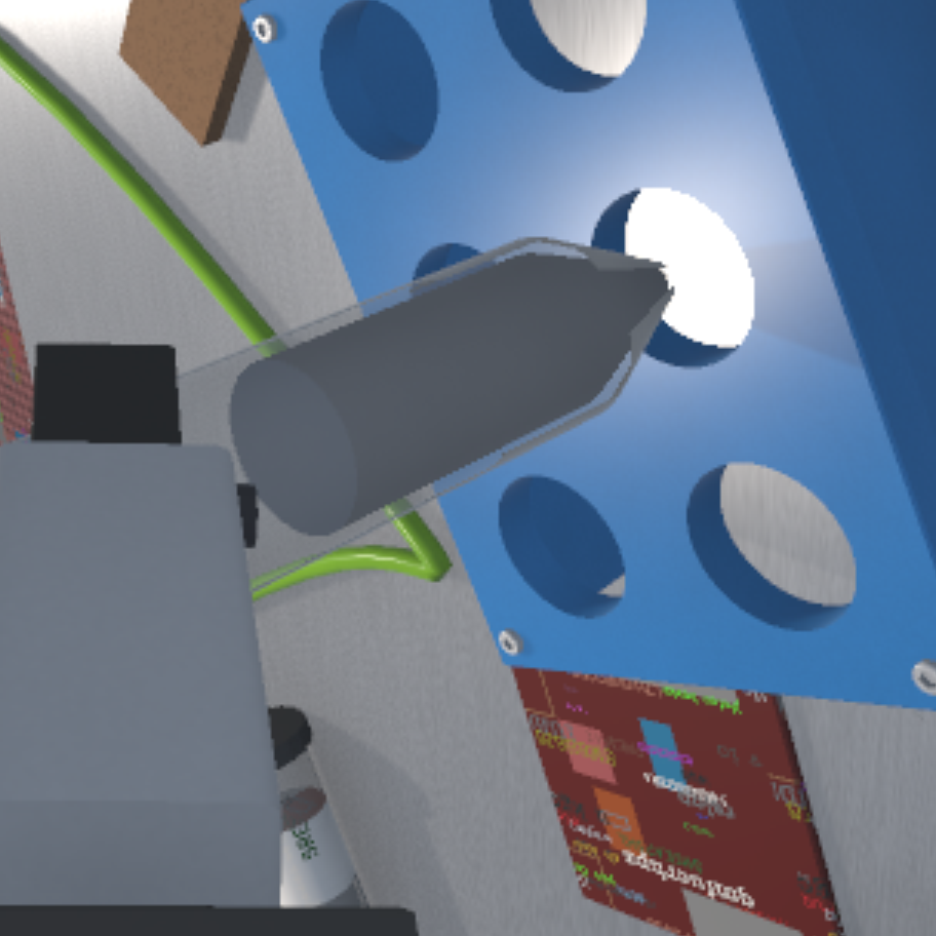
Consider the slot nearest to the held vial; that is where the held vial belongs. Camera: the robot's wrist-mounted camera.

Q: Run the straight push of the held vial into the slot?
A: Not yet. Swing the held vial's tail end 3 deg toward the bottom of the picture and 4 deg to the far side, pivoting on its leading end. Then push it straight in.
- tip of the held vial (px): [655, 282]
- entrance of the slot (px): [668, 279]
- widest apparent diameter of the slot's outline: 192 px
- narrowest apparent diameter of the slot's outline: 148 px
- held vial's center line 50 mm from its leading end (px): [385, 405]
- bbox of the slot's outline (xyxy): [590, 188, 754, 367]
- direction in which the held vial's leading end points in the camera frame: [0.79, -0.33, 0.51]
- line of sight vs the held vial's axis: 39 deg
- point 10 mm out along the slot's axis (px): [618, 307]
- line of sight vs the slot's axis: 43 deg
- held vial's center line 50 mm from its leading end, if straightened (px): [380, 438]
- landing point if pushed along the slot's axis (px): [664, 277]
